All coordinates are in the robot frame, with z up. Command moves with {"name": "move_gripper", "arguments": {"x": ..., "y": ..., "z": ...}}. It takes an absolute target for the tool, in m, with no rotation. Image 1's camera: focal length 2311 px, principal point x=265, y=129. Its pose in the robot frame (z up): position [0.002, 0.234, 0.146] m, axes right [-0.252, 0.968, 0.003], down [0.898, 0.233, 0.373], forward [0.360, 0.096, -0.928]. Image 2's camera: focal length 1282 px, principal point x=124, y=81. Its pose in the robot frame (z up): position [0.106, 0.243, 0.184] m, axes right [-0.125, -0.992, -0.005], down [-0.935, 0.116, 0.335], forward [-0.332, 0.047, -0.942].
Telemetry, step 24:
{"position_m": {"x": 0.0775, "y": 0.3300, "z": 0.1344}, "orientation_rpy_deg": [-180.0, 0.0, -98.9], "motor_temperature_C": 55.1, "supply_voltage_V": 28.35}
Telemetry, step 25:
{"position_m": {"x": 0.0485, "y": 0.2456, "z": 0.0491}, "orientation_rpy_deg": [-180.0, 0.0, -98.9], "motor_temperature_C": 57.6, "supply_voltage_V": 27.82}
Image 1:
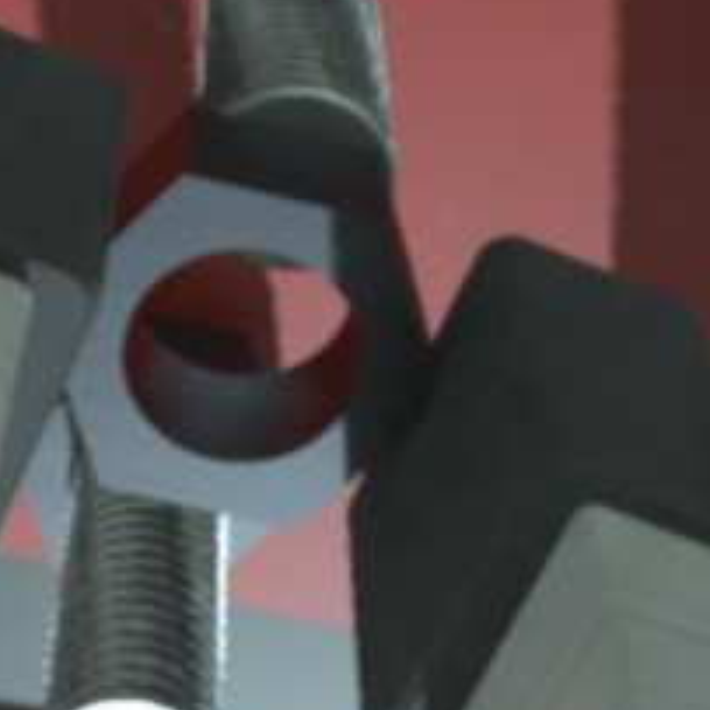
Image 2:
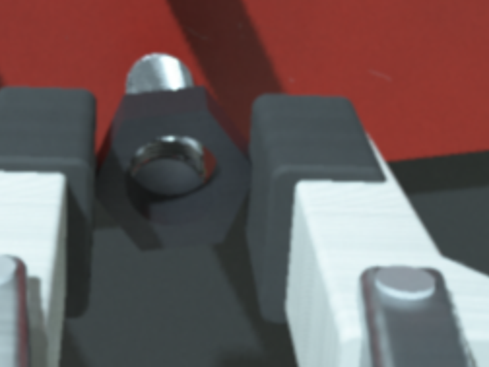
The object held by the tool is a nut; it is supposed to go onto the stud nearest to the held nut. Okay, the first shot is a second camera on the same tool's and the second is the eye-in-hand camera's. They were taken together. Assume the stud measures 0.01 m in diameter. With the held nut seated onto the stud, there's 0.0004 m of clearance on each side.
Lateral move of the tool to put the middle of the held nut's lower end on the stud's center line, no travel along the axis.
{"name": "move_gripper", "arguments": {"x": 0.0432, "y": 0.2469, "z": 0.0491}}
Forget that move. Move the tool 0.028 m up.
{"name": "move_gripper", "arguments": {"x": 0.0485, "y": 0.2456, "z": 0.0771}}
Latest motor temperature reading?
57.6 C
